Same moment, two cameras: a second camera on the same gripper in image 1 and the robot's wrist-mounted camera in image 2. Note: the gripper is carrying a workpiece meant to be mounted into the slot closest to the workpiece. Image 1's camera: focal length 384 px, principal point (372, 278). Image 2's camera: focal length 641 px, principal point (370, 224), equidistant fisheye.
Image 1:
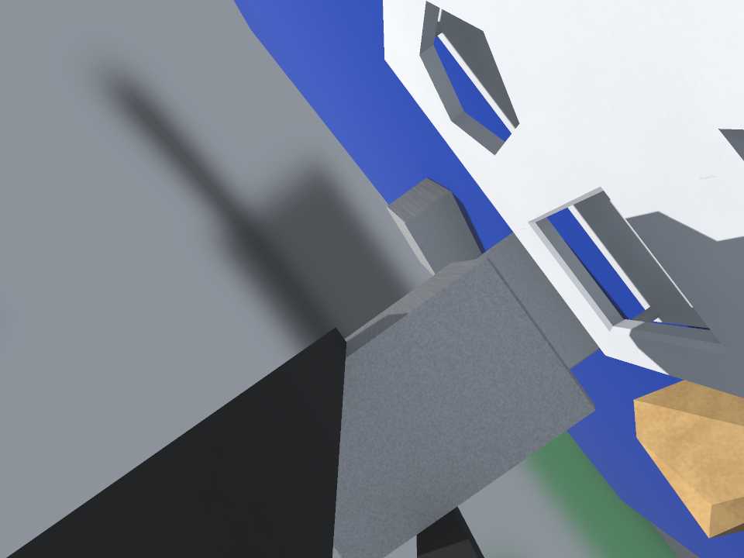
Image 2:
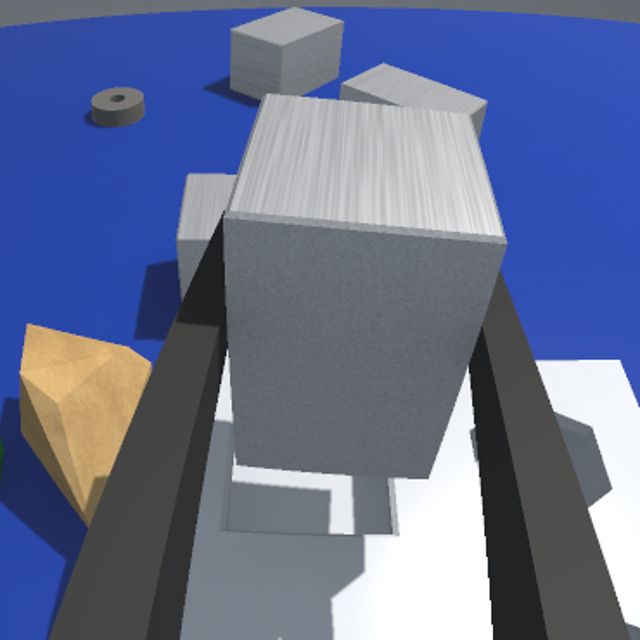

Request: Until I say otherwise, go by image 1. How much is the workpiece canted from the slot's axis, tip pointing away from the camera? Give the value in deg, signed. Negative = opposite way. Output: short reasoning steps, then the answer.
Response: Tip at (511, 320)
50 mm back along its center line: (382, 412)
If it were straight, that would be at (382, 412)
The difference has a component of 0.0 px closer to the camera
At about 0.62 px/mm, that's 0.0 / 0.62 = 0.0 mm
Its tail end leans asin(0.0 / 50) = 0° that way
Answer: 0
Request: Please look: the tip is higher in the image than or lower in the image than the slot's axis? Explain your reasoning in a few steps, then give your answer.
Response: Tip at (511, 320), slot at (606, 273)
Gap along the axis ≈ 32.6 mm
Pushed straight in, it lands at (597, 259)
Its miss has a component of 16.8 px up in the image
Scale that way ≈ 3.39 px/mm
Offset = 16.8 / 3.39 = 5.0 mm
Answer: Higher
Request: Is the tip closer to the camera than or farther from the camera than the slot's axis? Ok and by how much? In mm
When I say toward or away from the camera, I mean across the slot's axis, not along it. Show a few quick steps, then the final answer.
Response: Image 1: tip at (511, 320), slot at (606, 273)
Image 2: tip at (335, 401), slot at (310, 461)
Let g be the gap along the axis, d the offset away from image 1's camera, and s the offset downward in image 1
s ≈ -4.9 mm
In image 1 it looks 28.7 mm out along the axis: 0.91 g + 0.41 d + 0.01 s = 28.7
In image 2 it looks 16.9 mm out along the axis: 0.54 g + 0.8 d - 0.27 s = 16.9
Solving: g = 32.8 mm, d = -2.7 mm
Answer: 2.7 mm closer
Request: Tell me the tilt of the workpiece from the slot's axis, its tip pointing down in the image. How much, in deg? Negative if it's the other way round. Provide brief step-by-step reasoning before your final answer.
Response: Tip at (511, 320)
50 mm back along its center line: (382, 412)
If it were straight, that would be at (382, 412)
The difference has a component of 0.0 px down in the image
At about 3.3 px/mm, that's 0.0 / 3.3 = 0.0 mm
Its tail end leans asin(0.0 / 50) = 0° that way
Answer: 0
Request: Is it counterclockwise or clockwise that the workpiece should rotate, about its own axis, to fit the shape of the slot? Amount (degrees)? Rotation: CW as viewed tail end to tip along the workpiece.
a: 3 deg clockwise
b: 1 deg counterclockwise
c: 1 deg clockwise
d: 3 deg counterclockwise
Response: d
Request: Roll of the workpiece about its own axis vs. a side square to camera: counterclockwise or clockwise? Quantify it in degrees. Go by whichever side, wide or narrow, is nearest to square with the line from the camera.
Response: 17 deg clockwise
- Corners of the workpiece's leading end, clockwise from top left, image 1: (454, 263), (490, 258), (594, 404), (526, 362)
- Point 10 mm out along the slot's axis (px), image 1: (579, 292)
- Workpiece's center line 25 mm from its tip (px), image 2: (343, 338)
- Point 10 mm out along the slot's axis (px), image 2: (311, 444)
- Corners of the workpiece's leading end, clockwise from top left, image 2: (261, 333), (415, 346), (423, 478), (240, 464)
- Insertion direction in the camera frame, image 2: [-0.12, 0.80, 0.59]
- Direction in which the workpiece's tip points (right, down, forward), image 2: [-0.12, 0.80, 0.59]
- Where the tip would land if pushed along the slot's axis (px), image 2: (327, 465)
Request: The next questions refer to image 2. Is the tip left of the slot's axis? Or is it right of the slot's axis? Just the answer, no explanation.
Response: Right
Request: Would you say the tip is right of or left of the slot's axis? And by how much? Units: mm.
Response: 5.4 mm right
